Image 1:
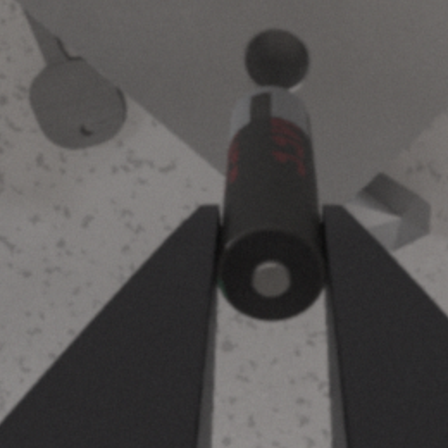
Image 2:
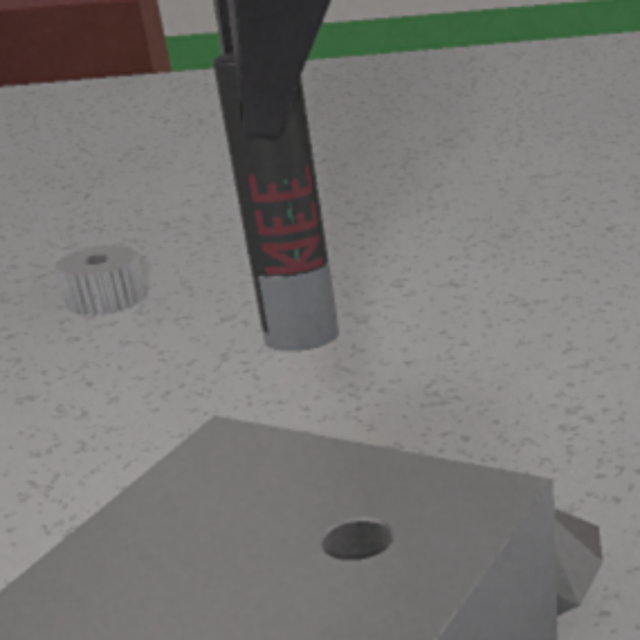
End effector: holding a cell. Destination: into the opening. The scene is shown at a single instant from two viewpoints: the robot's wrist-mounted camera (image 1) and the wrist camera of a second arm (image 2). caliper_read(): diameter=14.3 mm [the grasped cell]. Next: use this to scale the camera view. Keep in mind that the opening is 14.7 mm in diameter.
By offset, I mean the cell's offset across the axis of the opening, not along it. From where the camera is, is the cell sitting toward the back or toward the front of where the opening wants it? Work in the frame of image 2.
back
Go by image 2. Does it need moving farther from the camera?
No.
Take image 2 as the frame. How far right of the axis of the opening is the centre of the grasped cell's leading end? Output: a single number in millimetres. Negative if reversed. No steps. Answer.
-5
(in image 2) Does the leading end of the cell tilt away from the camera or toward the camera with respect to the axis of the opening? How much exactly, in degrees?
toward, 5°
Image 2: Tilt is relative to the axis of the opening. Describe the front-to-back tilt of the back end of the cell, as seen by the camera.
Leaning away from the camera
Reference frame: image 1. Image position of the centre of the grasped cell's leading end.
[270, 122]
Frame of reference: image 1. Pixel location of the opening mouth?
[276, 62]
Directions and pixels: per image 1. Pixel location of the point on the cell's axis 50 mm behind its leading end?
[271, 276]
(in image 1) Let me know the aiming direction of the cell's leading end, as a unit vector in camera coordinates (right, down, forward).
[0.02, -0.30, 0.95]
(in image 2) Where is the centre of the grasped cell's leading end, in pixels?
[302, 339]
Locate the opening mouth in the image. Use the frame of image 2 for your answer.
[356, 538]
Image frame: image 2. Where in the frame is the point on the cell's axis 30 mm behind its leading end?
[275, 176]
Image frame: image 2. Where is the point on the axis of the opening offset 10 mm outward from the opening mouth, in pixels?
[351, 498]
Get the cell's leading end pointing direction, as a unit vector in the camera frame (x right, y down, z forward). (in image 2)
[0.08, 0.85, 0.52]
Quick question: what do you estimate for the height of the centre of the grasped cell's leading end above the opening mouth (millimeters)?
45 mm
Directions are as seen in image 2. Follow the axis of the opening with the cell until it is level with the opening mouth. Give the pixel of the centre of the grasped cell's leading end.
[333, 535]
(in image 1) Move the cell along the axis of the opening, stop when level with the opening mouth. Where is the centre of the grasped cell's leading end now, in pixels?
[289, 43]
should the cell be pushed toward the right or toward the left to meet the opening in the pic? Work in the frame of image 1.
toward the left
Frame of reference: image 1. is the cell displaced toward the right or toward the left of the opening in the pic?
toward the right
